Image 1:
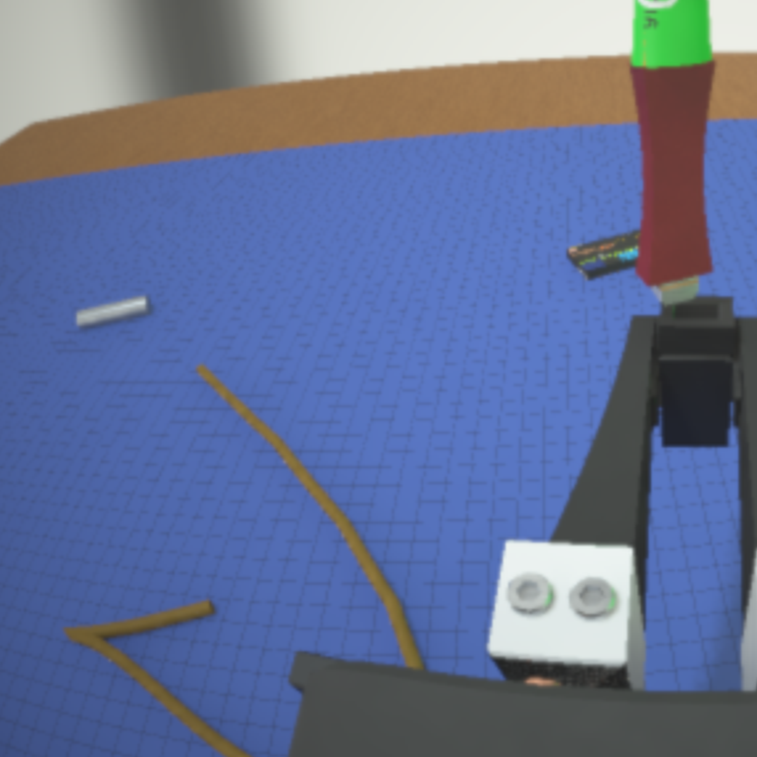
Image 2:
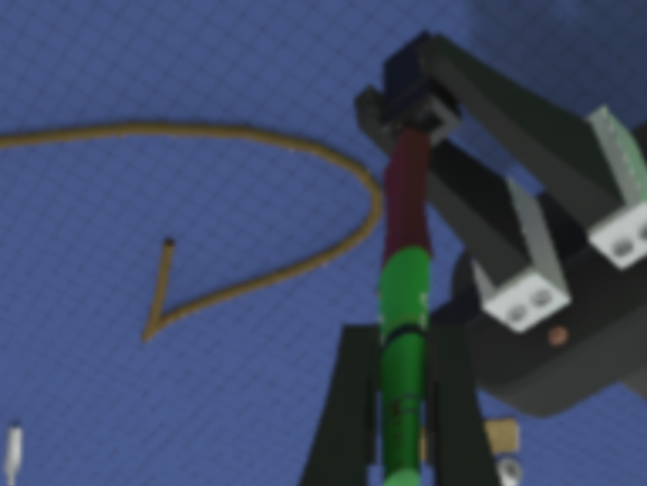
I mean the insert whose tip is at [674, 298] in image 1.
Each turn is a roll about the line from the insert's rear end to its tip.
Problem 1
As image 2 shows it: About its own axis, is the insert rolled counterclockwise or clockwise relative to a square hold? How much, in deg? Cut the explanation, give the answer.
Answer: 20° clockwise
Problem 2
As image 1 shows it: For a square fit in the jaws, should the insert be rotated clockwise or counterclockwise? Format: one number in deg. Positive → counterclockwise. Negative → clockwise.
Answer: 20
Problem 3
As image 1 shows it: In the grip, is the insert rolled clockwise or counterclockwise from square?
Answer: clockwise
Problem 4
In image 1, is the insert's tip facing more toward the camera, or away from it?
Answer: away
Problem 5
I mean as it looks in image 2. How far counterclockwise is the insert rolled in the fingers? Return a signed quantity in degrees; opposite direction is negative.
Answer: -20
